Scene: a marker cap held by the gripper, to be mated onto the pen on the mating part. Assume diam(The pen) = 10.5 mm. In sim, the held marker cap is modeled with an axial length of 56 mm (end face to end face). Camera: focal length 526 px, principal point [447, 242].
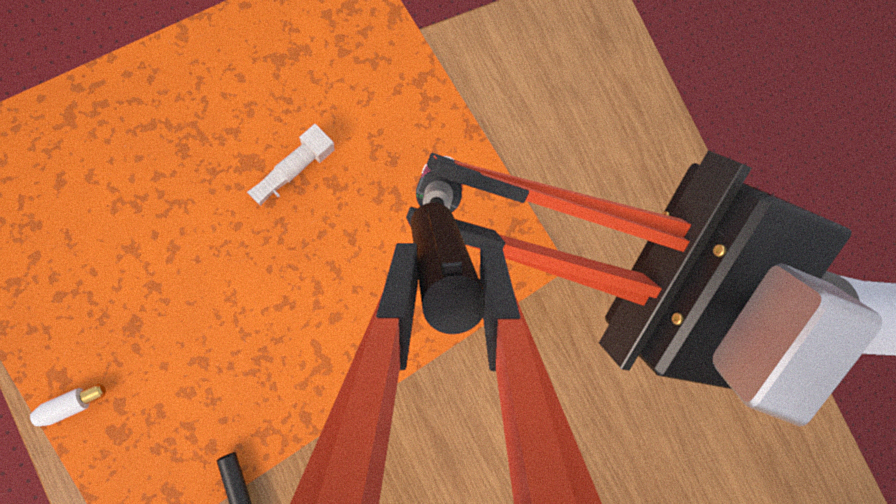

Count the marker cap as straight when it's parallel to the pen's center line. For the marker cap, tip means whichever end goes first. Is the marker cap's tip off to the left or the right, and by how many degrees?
The left, 8°
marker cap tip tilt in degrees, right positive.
-8
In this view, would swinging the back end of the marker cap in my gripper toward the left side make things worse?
No
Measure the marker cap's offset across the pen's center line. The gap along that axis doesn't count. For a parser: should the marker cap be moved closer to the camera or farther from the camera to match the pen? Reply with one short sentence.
It should be moved closer to the camera.
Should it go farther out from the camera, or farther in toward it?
Farther in toward the camera, 1.1 mm.
